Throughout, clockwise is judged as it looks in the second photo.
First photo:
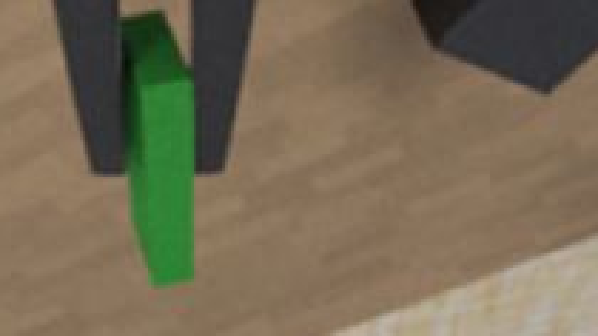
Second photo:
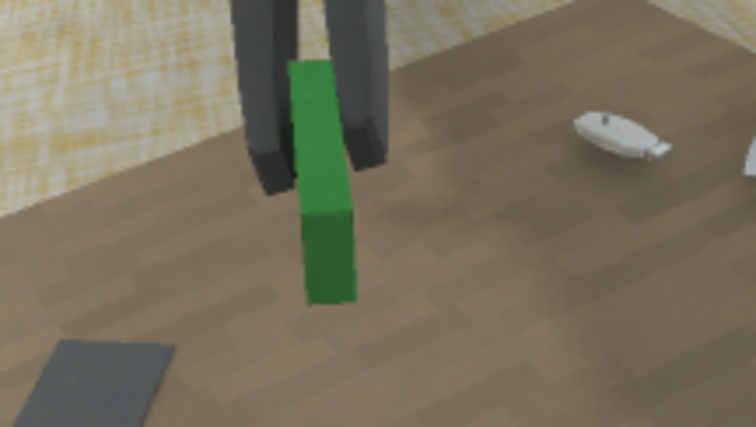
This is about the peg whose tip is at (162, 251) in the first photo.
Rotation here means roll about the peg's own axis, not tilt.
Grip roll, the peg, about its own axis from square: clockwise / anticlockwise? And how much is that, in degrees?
14° clockwise
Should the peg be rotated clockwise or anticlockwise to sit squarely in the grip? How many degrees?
14° anticlockwise
